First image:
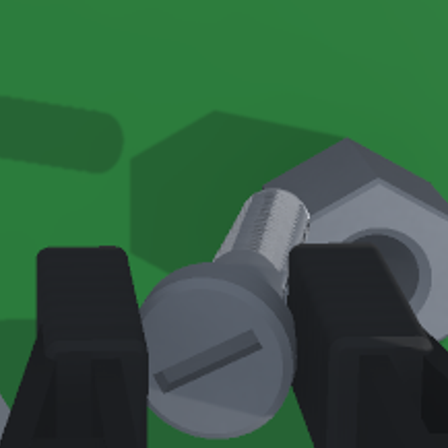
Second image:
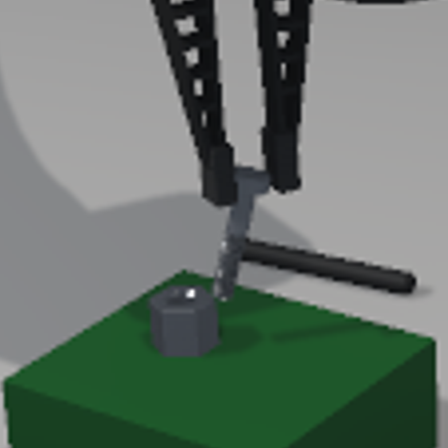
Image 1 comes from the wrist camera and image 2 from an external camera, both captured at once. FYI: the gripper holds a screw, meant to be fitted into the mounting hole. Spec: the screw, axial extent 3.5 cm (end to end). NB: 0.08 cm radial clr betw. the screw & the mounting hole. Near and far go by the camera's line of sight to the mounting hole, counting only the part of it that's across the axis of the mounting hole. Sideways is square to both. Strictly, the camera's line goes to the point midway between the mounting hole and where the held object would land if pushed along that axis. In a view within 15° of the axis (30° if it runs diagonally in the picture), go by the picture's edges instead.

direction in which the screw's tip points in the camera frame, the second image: [-0.22, 0.91, 0.34]
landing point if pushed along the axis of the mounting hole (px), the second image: (221, 299)
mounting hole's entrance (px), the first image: (377, 279)
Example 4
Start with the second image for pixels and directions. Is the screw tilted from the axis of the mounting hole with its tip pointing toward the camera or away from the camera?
toward
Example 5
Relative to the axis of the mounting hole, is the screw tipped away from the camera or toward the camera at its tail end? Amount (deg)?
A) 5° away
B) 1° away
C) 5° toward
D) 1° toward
A
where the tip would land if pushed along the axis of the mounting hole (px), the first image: (274, 217)
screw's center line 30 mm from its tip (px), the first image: (218, 338)
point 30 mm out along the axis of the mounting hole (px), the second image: (174, 193)
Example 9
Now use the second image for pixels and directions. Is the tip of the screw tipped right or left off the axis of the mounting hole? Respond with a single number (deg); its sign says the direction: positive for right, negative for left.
-16
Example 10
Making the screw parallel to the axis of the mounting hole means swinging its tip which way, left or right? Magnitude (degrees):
right, 16°
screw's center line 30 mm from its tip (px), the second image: (246, 189)
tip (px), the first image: (276, 220)
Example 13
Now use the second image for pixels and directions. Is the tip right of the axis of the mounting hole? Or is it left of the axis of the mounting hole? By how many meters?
right, 0.0103 m
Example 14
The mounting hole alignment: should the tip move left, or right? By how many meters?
left, 0.0103 m
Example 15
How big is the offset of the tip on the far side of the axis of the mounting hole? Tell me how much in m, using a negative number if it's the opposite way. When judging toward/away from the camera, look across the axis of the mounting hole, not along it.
-0.0022
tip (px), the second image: (221, 295)
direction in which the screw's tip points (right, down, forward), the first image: [0.30, -0.13, 0.94]
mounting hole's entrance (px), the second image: (182, 298)
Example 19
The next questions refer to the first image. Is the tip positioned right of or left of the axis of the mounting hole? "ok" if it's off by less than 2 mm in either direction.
left
